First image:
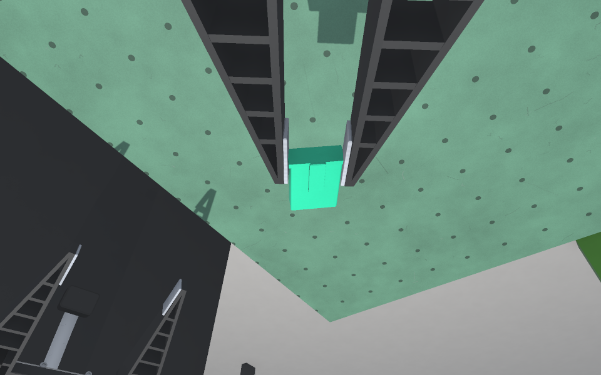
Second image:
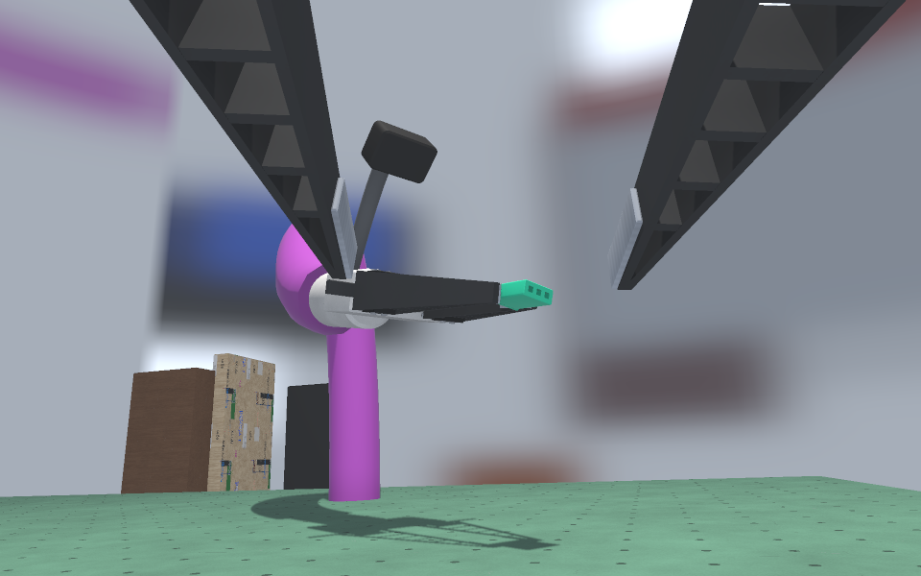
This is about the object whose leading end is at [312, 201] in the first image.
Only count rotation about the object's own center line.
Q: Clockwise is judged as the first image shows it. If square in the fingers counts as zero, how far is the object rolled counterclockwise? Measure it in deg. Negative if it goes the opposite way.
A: 9
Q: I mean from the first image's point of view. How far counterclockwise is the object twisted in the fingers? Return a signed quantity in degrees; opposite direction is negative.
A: 9
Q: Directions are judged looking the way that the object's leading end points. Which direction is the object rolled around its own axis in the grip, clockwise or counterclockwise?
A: counterclockwise
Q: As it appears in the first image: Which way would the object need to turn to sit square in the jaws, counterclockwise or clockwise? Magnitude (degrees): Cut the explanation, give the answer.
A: clockwise, 9°
